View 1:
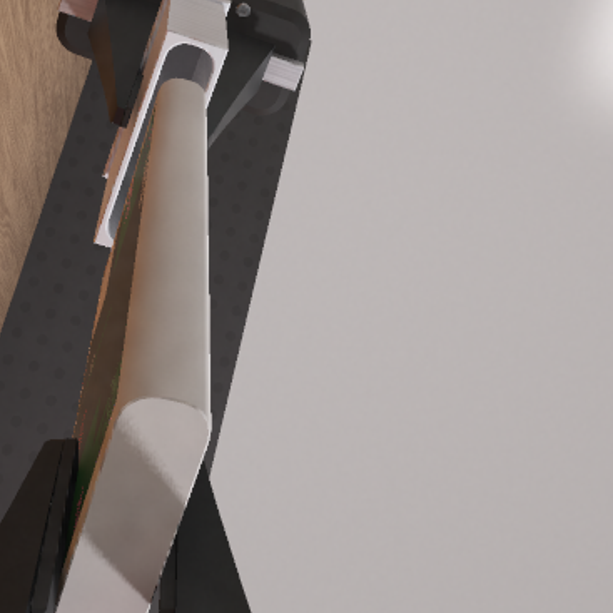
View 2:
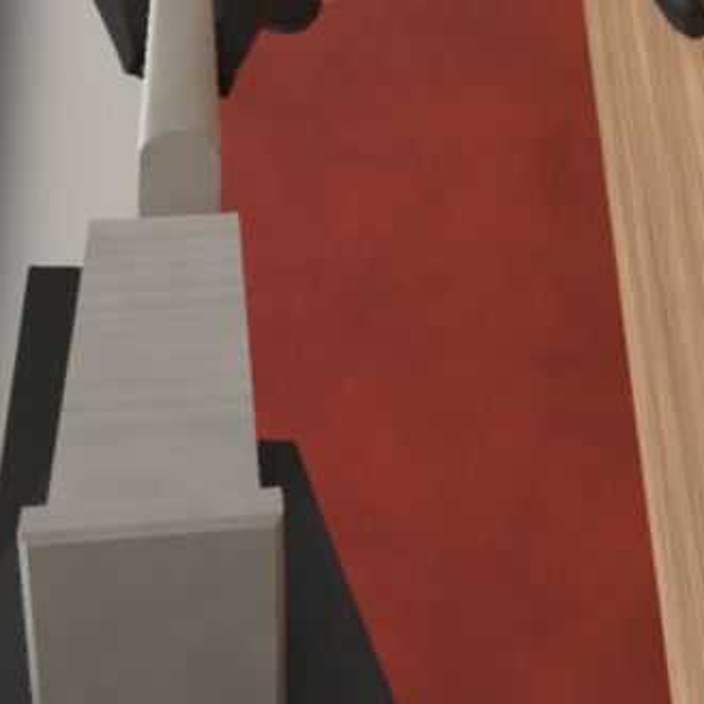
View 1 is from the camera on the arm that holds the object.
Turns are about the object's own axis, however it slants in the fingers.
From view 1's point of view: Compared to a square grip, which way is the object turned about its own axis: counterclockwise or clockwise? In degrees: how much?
15° clockwise

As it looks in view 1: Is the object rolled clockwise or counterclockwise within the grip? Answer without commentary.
clockwise

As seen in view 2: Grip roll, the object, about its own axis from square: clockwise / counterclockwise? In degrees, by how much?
15° counterclockwise

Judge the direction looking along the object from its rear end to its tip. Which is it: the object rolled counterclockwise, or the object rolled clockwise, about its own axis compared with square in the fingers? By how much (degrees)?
15° clockwise
